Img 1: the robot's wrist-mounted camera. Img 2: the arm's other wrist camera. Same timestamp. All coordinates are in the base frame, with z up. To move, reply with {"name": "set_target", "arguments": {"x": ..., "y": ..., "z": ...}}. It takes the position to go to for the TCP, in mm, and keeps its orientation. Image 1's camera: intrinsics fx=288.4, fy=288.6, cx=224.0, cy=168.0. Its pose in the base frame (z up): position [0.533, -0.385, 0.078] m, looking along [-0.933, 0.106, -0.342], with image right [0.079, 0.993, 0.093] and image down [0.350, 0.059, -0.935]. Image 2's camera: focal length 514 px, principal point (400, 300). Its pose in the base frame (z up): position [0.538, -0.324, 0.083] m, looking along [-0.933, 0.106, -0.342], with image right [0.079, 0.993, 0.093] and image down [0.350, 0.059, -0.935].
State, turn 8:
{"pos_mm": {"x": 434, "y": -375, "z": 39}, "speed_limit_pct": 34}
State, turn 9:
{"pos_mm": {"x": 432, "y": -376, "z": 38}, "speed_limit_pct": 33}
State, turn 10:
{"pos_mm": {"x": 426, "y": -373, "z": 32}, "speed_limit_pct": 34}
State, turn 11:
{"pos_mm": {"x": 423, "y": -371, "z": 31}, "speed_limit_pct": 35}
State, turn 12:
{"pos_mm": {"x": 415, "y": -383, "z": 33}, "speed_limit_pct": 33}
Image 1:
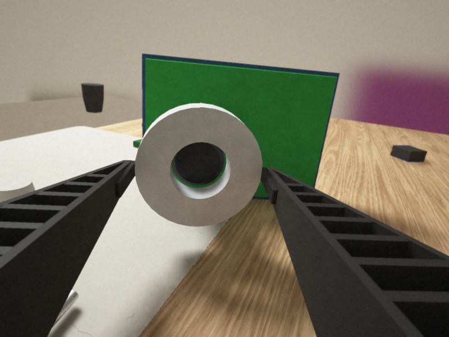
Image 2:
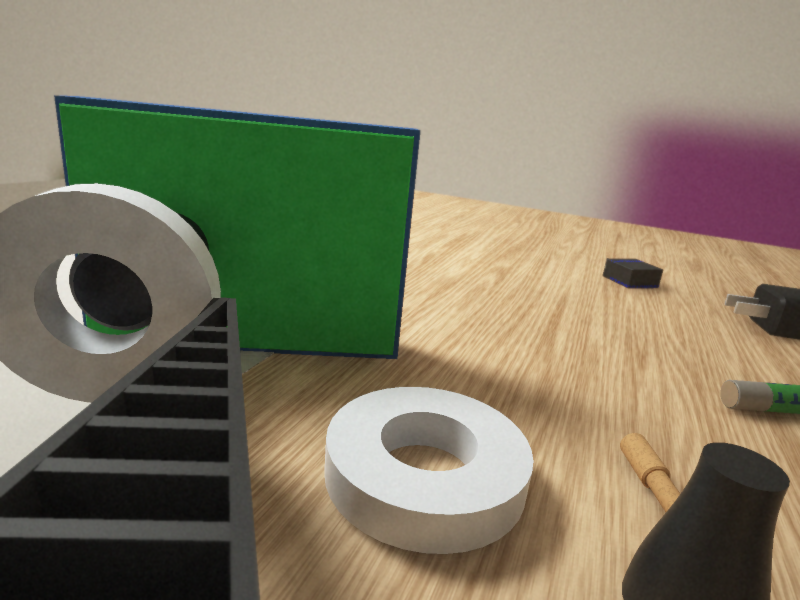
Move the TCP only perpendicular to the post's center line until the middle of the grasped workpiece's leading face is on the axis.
{"name": "set_target", "arguments": {"x": 415, "y": -383, "z": 32}}
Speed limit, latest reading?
33%
